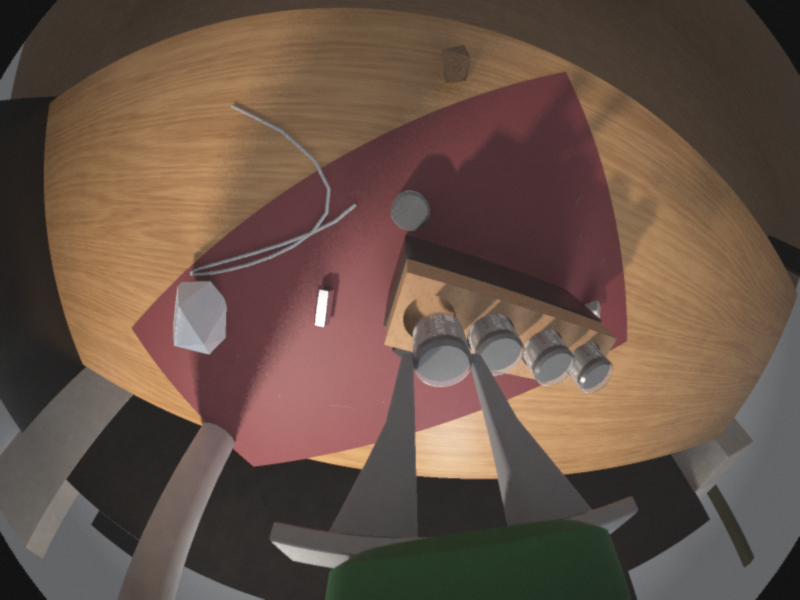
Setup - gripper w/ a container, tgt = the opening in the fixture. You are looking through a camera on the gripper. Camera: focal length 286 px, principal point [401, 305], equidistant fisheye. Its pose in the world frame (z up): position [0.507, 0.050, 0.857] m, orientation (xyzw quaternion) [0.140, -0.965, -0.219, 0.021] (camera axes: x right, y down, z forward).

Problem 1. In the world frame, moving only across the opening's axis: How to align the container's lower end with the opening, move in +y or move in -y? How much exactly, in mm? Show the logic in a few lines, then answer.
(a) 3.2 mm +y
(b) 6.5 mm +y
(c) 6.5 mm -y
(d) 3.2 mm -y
Move right ≈ -3.4 mm, along [-0.89, -0.46, 0.00]
Move away from the camera ≈ -5.3 mm, along [-0.46, 0.89, 0.00]
y: -3.4 × -0.46 + -5.3 × 0.89 = -3.2 mm
=> d

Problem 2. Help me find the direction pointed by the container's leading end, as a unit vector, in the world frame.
[0.00, 0.00, -1.00]

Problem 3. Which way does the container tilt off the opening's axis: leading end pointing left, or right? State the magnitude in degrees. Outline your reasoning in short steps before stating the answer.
Leading end at [437, 332]
30 mm back along its center line: [443, 365]
If it were straight, that would be at [443, 365]
The difference has a component of 0.0 px left
At about 2.13 px/mm, that's 0.0 / 2.13 = 0.0 mm
Its rear end leans asin(0.0 / 30) = 0° that way
=> 0°

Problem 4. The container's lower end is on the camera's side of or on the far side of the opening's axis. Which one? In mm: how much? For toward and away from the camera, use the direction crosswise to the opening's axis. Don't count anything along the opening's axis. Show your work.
Leading end at [437, 332], opening at [429, 319]
Gap along the axis ≈ 6.6 mm
Pushed straight in, it lands at [436, 326]
Its miss has a component of 8.1 px away from the camera
Scale that way ≈ 1.52 px/mm
Offset = 8.1 / 1.52 = 5.3 mm
=> Far side, 5.3 mm

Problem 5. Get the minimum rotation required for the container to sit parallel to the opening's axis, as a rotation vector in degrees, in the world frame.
[0, 0, 0]

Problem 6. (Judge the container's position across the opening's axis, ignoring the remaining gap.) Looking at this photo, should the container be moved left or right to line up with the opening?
It should be moved left.

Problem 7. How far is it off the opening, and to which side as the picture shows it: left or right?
3.4 mm to the right
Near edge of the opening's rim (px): [425, 295]
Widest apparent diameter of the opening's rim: 53 px
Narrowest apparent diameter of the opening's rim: 47 px
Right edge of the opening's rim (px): [455, 315]
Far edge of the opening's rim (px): [433, 341]
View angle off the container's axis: 31°
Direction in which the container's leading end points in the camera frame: [0.02, -0.43, 0.90]
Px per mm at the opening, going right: 1.8
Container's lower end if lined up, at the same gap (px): [430, 325]
